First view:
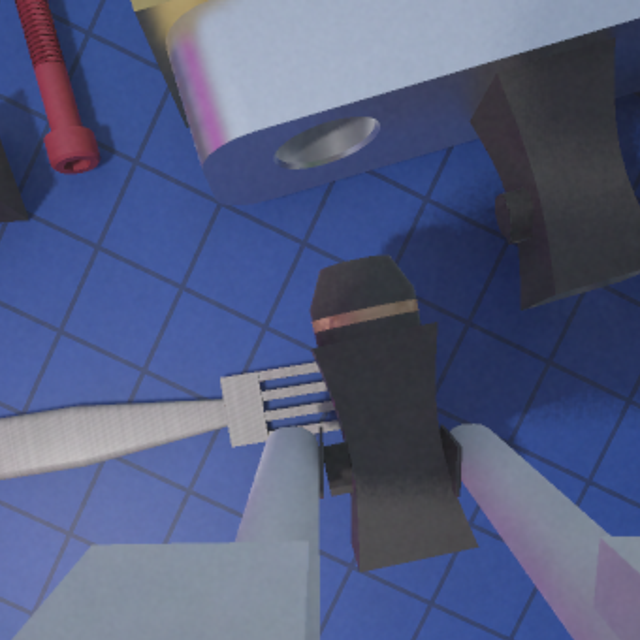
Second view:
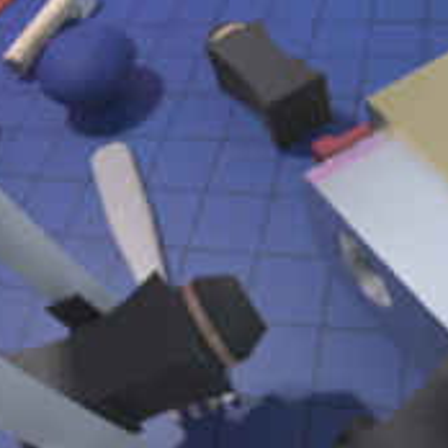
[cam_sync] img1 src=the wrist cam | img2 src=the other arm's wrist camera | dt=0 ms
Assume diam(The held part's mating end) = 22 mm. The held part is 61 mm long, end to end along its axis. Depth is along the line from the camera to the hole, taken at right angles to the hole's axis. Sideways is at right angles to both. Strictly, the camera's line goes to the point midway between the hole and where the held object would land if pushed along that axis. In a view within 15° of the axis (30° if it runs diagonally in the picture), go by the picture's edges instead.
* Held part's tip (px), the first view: (354, 263)
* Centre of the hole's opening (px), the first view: (326, 144)
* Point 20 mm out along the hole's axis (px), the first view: (352, 234)
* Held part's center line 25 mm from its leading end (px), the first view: (378, 382)
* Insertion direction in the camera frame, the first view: [-0.28, -0.96, -0.07]
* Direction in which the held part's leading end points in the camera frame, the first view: [-0.21, -0.97, -0.15]
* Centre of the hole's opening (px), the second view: (360, 268)
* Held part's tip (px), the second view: (251, 301)
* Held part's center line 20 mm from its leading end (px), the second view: (176, 342)
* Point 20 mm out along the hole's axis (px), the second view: (293, 311)
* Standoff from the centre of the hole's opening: 27.9 mm
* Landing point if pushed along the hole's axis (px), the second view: (350, 240)
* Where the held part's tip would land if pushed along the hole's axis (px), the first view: (316, 129)

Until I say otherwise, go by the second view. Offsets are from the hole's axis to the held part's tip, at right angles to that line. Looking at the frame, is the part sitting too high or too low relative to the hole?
Too high

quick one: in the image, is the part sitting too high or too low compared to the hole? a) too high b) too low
a

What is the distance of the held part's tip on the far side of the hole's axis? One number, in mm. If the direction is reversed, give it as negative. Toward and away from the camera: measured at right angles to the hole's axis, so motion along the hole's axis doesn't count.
-7.2

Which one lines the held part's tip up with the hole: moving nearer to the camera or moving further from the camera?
Further

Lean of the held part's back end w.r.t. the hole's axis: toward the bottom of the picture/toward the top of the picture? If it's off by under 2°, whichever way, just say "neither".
neither

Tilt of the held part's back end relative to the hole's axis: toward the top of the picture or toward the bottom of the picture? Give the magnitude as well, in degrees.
Up, 1°

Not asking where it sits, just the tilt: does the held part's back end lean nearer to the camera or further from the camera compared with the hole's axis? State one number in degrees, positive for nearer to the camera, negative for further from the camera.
-6

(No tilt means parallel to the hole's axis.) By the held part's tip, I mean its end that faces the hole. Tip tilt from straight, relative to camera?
6° toward the camera.
